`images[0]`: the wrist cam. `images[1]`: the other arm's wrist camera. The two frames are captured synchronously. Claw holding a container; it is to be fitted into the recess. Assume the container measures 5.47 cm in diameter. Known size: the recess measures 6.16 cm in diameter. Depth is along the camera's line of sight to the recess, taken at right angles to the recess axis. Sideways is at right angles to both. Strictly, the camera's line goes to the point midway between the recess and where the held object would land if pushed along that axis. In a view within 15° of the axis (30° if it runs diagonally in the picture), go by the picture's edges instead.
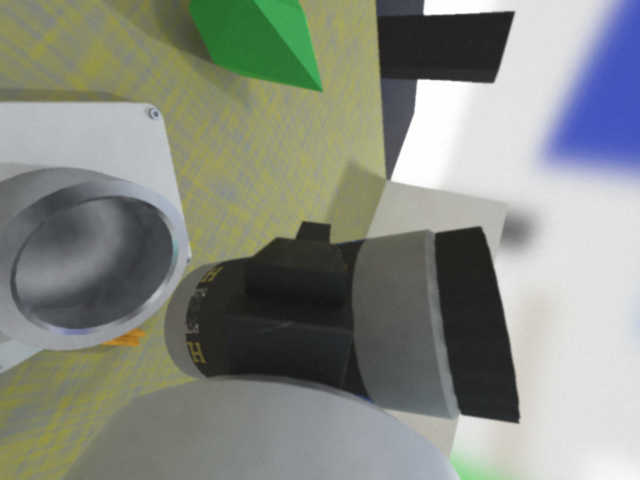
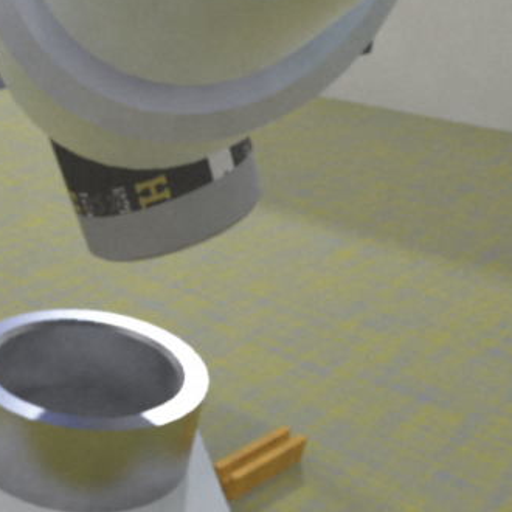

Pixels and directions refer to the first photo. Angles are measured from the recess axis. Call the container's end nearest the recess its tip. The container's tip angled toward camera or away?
away
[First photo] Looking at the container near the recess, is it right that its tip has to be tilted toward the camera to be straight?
Yes
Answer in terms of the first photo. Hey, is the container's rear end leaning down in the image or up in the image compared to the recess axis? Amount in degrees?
up, 16.8°
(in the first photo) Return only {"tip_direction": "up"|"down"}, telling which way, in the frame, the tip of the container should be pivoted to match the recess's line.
{"tip_direction": "up"}
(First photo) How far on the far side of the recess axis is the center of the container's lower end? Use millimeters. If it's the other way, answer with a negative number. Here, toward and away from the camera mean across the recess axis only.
29.5
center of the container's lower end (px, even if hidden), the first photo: (216, 317)
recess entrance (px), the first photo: (115, 265)
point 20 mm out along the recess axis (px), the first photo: (142, 279)
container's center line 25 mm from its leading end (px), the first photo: (254, 317)
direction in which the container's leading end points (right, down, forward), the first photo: [-0.87, 0.15, 0.47]
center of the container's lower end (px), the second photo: (173, 223)
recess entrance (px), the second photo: (84, 363)
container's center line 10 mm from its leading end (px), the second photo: (164, 194)
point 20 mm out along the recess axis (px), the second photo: (91, 307)
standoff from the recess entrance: 42.5 mm
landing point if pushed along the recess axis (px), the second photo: (151, 342)
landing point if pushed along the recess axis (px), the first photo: (159, 288)
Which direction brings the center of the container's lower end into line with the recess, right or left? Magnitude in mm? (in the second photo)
left, 21.1 mm
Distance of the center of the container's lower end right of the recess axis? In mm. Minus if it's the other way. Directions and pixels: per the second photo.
21.1
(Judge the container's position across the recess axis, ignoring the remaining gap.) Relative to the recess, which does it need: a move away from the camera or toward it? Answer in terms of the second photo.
toward
